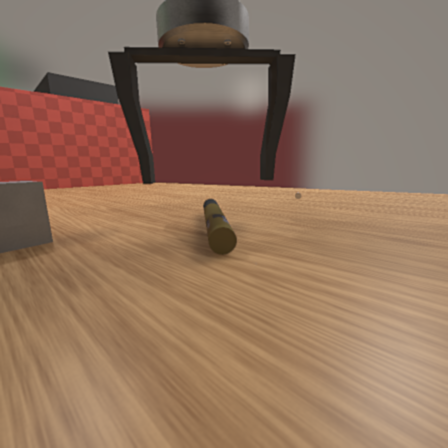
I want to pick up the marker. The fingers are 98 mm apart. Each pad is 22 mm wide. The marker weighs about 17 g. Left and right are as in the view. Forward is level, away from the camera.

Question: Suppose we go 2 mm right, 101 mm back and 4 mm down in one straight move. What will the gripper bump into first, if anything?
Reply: Nothing
